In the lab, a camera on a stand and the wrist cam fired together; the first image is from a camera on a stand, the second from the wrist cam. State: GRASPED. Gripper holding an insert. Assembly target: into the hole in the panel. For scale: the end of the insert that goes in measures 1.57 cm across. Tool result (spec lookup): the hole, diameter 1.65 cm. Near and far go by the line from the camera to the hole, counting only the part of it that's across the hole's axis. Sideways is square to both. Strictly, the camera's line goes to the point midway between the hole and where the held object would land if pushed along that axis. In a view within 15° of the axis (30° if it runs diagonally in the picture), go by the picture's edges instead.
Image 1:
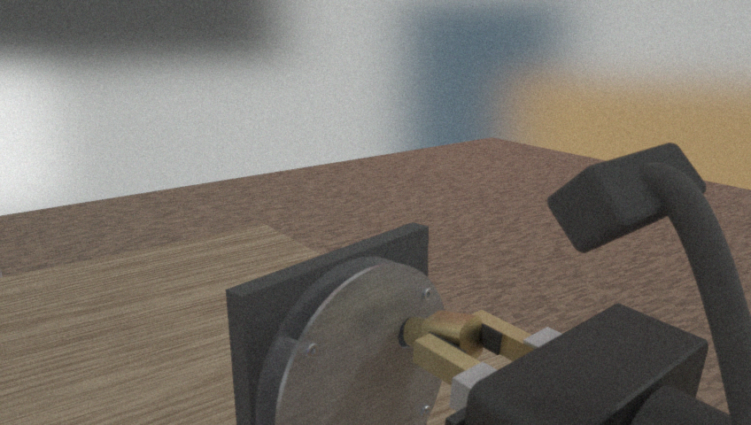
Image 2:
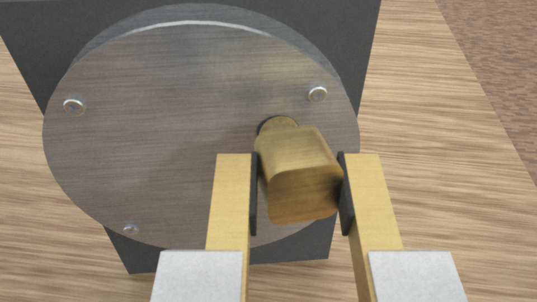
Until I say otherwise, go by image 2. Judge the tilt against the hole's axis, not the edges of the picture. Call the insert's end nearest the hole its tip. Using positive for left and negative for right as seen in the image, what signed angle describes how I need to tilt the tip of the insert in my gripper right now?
-7.7°
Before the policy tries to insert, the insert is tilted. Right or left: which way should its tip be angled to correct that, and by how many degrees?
Right, 7.7 degrees
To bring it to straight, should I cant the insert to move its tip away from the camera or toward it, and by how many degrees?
Tip toward the camera, 6.7°
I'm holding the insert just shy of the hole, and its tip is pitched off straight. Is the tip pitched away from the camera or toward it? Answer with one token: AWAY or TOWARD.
AWAY
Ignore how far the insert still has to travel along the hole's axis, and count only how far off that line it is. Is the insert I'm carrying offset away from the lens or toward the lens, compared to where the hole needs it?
It's offset toward the lens.
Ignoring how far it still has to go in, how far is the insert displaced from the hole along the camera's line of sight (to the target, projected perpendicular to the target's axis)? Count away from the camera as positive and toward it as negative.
-1.2 mm
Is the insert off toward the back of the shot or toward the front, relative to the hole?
Toward the front
